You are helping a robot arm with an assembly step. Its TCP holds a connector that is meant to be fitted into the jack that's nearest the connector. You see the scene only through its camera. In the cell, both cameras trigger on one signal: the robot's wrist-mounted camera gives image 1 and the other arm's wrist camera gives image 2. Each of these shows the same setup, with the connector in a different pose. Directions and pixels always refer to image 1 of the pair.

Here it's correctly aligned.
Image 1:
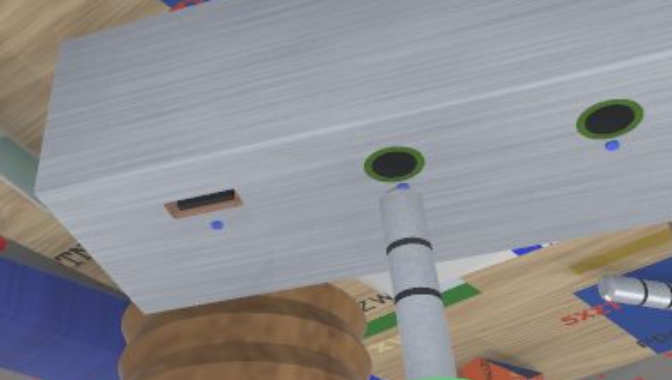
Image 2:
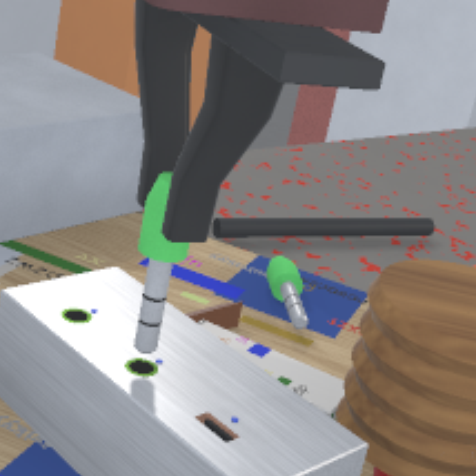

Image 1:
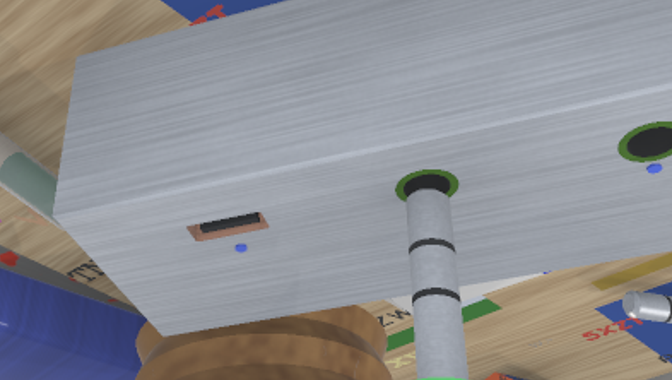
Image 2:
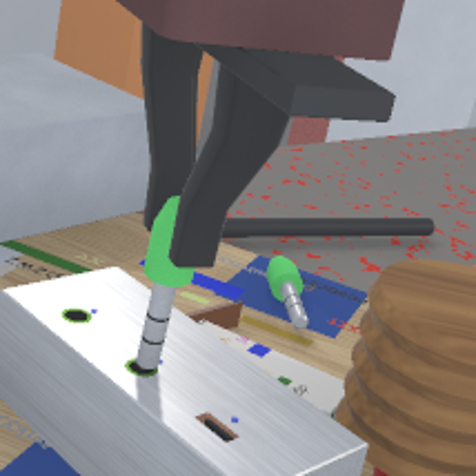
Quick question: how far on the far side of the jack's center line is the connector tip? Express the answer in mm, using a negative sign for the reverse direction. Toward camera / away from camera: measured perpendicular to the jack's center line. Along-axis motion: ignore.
1.4

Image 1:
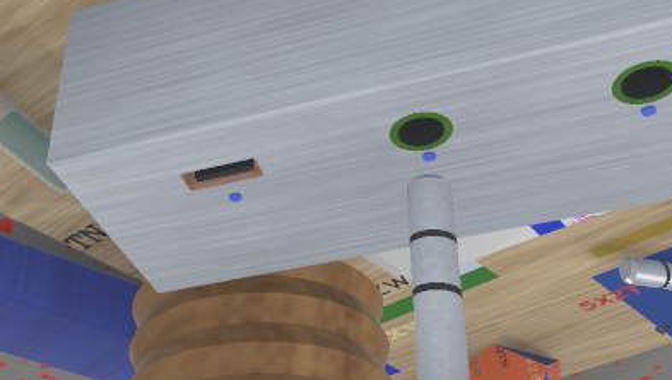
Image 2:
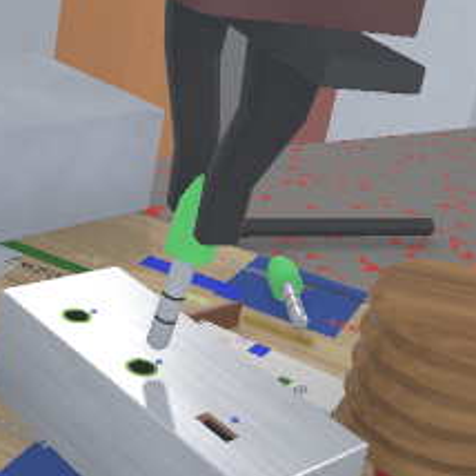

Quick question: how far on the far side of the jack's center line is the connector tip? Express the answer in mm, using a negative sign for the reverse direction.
3.3

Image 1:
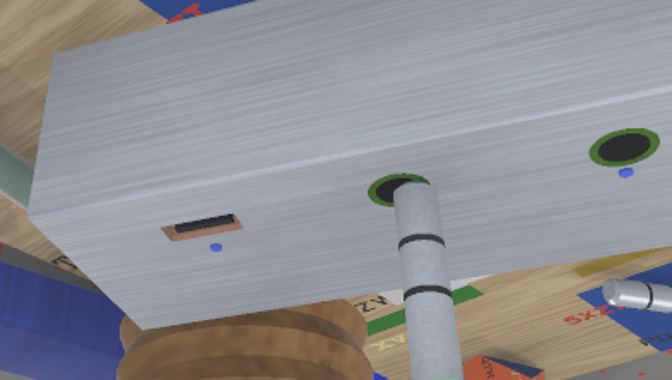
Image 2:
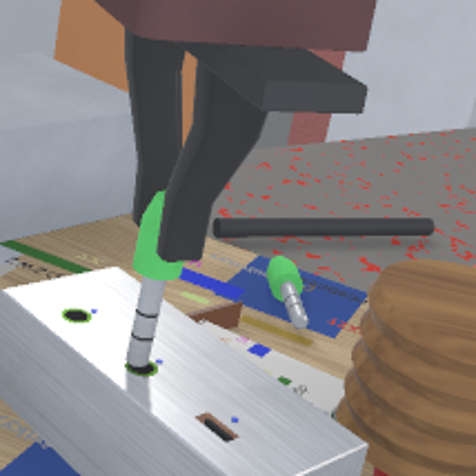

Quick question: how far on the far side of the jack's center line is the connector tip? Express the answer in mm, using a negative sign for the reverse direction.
-0.3
